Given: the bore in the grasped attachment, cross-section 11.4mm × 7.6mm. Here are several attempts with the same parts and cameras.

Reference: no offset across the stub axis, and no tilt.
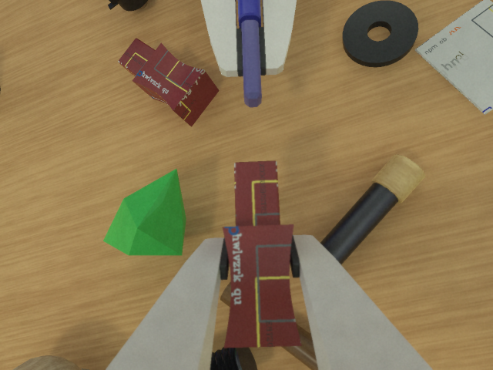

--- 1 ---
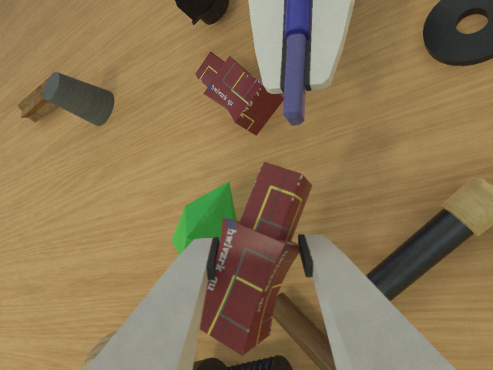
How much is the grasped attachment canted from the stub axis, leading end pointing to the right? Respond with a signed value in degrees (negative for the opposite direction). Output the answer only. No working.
18
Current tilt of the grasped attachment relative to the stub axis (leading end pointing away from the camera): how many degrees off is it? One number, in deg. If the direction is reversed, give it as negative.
-5
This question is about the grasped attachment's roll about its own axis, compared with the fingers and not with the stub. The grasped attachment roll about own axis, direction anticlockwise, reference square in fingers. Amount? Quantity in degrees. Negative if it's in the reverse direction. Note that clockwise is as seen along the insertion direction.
21
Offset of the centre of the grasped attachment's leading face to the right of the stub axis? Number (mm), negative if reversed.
-0.7
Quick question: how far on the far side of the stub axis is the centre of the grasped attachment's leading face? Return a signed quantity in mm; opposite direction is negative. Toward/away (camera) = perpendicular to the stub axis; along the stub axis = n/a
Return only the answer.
-2.8
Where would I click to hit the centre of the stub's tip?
(293, 121)
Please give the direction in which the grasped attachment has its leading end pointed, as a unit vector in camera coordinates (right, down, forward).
[0.37, -0.93, 0.05]
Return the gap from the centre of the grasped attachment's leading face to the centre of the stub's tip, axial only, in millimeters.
20.4 mm

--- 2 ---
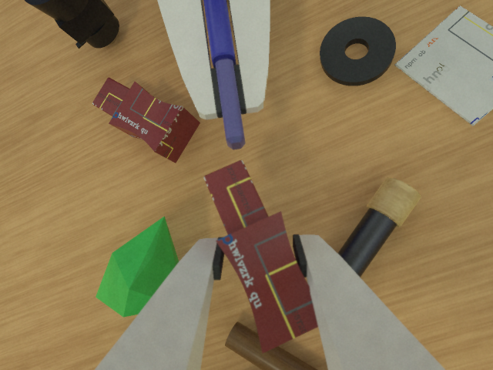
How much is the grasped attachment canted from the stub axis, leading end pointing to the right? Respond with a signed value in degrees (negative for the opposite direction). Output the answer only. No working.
-16
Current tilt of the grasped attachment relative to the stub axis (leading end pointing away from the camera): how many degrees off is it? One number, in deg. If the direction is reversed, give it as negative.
1
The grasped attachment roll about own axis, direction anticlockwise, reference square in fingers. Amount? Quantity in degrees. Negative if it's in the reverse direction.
0
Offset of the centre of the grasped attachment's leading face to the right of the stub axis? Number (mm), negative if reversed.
-5.5
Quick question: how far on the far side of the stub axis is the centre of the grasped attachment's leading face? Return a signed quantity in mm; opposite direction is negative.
2.7
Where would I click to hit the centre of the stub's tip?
(236, 146)
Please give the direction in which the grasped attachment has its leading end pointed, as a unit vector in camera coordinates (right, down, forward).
[-0.41, -0.88, 0.23]
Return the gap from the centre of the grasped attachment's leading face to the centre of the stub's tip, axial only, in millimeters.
9.5 mm

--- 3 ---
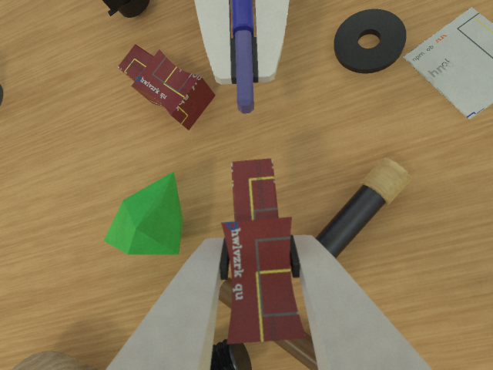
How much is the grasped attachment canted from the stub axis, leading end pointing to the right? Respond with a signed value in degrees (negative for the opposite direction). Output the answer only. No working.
-2
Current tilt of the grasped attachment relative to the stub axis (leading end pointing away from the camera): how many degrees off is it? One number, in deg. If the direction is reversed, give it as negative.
6
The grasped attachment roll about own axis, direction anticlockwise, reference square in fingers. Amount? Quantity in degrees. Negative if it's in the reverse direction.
1
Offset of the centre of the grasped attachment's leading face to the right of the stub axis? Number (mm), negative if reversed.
1.8
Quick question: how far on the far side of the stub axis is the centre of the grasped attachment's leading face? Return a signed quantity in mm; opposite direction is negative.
-3.8
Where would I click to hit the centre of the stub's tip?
(245, 109)
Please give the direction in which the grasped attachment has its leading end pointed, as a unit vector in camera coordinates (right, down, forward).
[-0.07, -0.95, 0.31]
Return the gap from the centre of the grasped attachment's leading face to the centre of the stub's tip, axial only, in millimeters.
26.0 mm

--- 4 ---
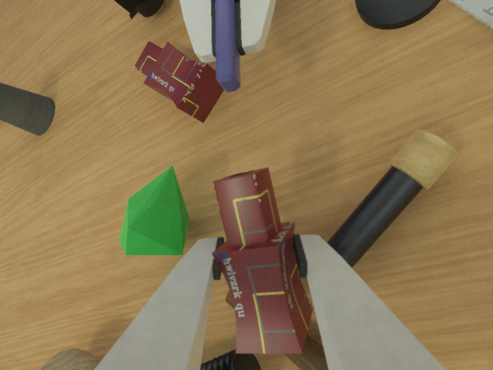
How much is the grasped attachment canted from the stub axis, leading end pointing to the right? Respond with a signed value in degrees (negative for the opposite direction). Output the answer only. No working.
-12
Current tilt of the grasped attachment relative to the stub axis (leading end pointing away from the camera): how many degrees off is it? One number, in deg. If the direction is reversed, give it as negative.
-18
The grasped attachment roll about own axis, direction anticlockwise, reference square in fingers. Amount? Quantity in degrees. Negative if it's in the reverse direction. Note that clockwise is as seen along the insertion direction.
18
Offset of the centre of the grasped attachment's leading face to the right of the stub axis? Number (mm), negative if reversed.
3.8
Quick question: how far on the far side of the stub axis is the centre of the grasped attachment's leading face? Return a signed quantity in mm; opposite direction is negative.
4.2
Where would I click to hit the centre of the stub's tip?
(228, 86)
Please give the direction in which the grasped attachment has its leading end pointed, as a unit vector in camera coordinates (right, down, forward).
[-0.22, -0.97, -0.09]
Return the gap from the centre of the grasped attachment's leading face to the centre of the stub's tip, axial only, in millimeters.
30.4 mm

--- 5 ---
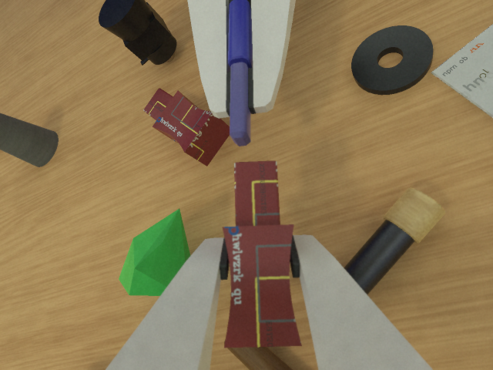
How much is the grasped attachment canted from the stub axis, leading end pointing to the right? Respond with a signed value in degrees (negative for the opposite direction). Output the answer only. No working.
-2
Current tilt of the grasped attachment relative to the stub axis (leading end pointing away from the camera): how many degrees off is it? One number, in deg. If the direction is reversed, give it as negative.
-6
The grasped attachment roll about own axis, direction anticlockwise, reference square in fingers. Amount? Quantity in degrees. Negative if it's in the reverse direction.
0
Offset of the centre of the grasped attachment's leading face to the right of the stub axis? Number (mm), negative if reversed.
5.6
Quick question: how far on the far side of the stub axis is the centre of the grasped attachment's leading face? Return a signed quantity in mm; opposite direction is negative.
-1.5
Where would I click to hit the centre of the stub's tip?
(240, 142)
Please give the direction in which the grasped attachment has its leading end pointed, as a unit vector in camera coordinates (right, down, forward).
[-0.03, -0.97, 0.22]
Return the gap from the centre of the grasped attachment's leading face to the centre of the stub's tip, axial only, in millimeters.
11.5 mm
